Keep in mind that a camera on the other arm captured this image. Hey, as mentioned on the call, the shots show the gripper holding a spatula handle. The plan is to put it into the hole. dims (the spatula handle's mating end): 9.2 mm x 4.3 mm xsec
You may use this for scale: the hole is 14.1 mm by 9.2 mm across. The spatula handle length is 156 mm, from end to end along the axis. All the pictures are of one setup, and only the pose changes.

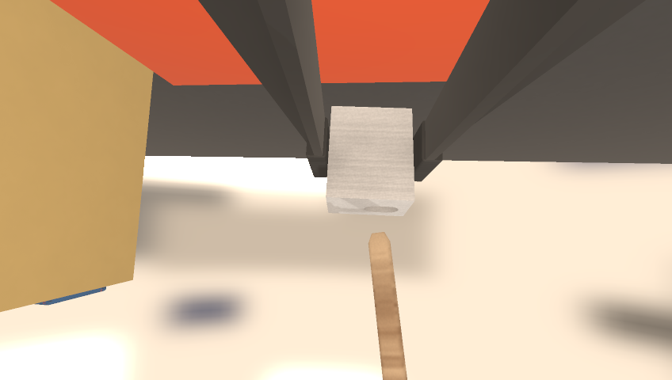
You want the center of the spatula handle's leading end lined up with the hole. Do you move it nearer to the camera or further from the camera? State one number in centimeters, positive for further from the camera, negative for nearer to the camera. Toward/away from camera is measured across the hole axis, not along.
-0.34
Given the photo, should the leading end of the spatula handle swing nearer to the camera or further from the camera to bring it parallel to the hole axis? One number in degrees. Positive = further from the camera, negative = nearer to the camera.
5
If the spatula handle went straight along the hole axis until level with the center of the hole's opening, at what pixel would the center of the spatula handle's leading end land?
(378, 211)

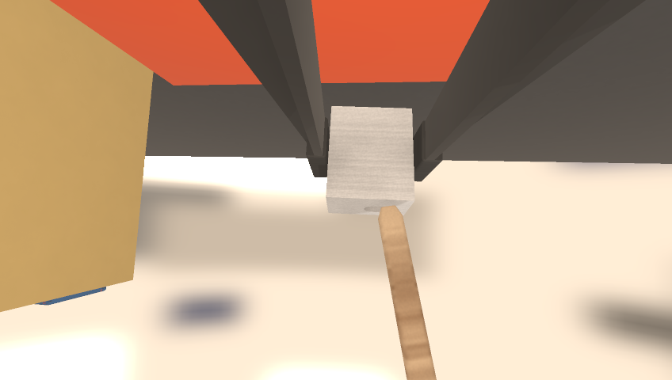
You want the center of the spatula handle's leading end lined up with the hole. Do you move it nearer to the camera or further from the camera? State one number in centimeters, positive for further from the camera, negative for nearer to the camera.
1.36
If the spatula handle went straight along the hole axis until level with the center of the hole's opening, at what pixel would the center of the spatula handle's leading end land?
(388, 199)

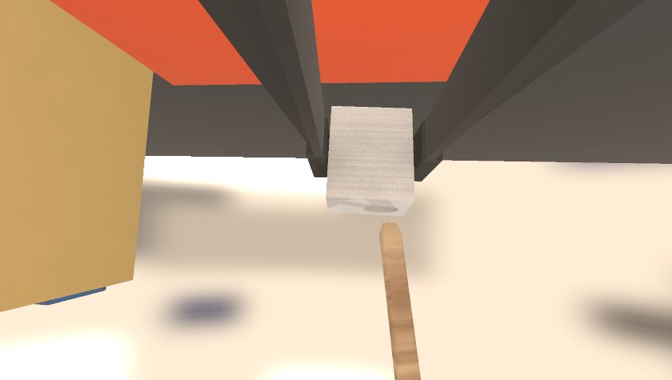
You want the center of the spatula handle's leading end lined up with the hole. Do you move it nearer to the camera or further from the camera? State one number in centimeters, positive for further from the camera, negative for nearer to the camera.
0.05
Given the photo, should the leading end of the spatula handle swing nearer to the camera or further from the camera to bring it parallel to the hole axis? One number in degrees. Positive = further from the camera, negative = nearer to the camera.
-1
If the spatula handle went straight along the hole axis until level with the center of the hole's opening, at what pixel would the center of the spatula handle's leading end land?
(389, 209)

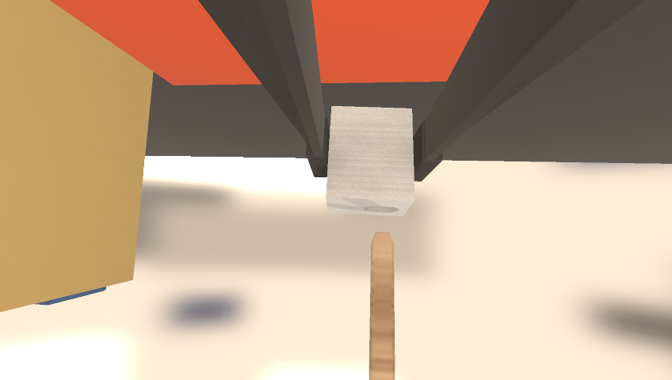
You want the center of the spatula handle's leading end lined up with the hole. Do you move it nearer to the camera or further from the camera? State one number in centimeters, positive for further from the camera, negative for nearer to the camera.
-0.28
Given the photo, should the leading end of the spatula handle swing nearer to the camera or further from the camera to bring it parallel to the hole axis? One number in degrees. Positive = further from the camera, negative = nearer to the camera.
-3
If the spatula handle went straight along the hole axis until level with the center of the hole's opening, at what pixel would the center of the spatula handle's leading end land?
(382, 211)
